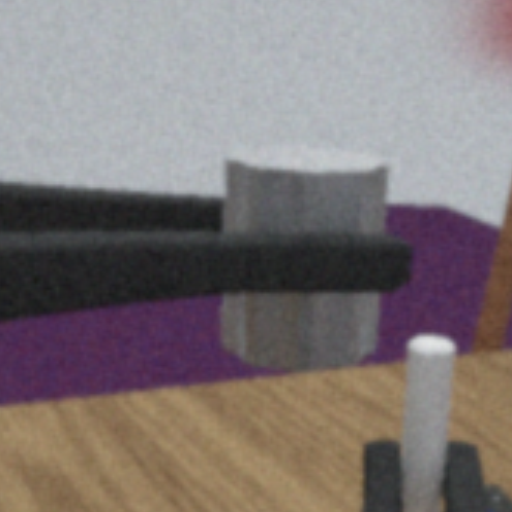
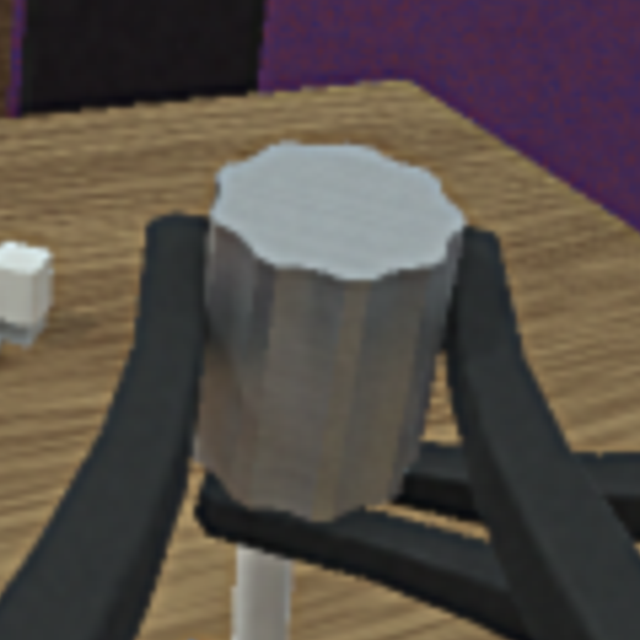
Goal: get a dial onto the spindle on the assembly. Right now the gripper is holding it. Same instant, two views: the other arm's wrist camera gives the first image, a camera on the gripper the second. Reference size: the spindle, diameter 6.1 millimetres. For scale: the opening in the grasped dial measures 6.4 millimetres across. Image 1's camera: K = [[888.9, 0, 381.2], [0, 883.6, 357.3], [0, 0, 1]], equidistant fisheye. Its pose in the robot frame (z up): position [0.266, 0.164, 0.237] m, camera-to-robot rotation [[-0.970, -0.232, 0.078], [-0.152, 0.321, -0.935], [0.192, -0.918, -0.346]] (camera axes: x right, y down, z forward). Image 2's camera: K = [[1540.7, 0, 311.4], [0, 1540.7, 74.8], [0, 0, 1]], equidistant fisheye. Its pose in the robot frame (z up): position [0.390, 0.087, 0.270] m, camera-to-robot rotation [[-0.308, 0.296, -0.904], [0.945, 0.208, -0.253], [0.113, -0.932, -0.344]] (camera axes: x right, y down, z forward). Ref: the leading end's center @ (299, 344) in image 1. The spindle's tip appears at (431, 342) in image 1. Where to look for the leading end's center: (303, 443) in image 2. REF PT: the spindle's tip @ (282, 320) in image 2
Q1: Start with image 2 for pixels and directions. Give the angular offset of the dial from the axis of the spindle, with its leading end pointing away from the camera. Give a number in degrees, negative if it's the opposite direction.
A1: -0.7

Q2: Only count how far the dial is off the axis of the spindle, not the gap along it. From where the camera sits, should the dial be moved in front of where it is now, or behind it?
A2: behind

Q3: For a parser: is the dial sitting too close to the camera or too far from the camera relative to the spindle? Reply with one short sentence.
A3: It is too close to the camera.

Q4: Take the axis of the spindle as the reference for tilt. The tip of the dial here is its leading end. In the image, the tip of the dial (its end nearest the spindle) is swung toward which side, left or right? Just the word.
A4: left

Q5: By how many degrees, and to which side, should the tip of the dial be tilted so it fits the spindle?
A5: 2.4° to the right
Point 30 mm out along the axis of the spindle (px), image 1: (447, 113)
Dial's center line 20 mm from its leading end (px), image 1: (306, 188)
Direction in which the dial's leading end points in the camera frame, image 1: [-0.07, 0.93, 0.37]
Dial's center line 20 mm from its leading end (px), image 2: (331, 246)
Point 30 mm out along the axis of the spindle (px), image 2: (303, 32)
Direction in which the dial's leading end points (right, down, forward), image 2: [-0.11, 0.88, 0.46]
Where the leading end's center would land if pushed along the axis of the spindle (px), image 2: (303, 448)
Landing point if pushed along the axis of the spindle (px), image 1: (299, 348)

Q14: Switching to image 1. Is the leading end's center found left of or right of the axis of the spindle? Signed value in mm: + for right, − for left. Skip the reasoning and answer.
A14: -17

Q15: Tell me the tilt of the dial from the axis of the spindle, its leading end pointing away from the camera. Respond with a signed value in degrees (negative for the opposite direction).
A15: 2.2
